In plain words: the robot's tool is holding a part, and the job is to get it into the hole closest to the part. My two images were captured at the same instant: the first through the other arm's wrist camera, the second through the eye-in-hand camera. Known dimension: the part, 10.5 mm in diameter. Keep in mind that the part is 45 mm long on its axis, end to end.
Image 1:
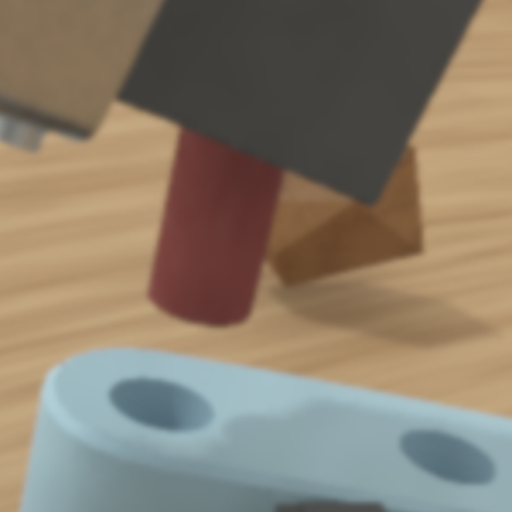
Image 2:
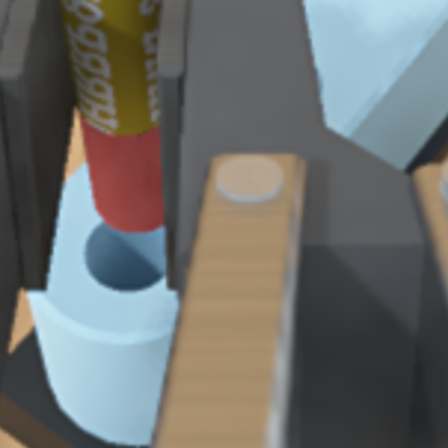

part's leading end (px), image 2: (138, 195)
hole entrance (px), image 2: (130, 251)
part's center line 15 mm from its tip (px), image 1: (229, 164)
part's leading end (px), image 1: (198, 305)
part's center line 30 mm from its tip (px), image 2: (119, 32)
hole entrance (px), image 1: (161, 404)
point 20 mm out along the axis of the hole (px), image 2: (117, 157)
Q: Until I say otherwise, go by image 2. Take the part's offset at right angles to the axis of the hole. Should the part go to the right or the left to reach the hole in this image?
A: The left
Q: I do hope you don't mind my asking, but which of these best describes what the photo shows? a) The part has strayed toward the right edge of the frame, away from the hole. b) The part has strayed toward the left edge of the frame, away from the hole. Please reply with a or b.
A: a
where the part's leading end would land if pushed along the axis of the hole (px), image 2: (145, 251)
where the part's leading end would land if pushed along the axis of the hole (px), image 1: (172, 412)
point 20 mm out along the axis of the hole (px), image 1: (203, 227)
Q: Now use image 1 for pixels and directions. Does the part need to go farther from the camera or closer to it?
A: Farther from the camera, by 1 mm.
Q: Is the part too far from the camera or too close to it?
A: Too close to the camera, by 1 mm.
